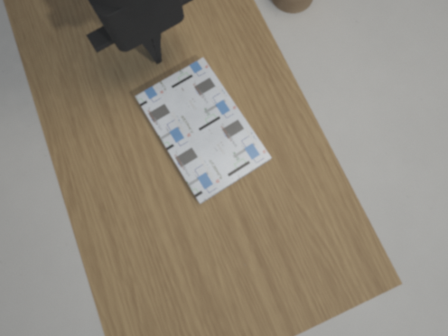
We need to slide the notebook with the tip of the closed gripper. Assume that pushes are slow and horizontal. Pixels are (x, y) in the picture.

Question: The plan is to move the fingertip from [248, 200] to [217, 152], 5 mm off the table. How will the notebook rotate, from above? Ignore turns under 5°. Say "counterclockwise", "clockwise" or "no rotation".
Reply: no rotation

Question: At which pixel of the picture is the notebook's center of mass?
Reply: [201, 127]

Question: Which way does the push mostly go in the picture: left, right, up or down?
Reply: up
